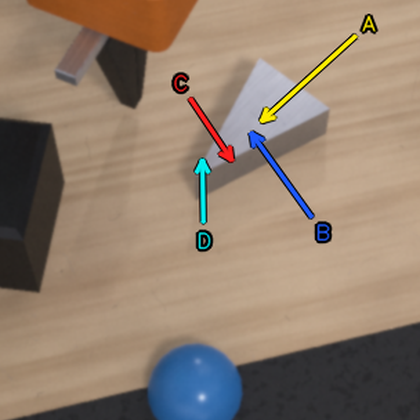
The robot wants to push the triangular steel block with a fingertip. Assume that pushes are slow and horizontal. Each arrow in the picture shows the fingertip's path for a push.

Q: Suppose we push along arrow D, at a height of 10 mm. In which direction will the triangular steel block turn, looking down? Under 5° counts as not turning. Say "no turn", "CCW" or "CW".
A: CW

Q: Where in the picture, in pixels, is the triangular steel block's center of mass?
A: [261, 125]

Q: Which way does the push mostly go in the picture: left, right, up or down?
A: up

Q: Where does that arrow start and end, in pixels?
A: From [203, 221] to [202, 160]
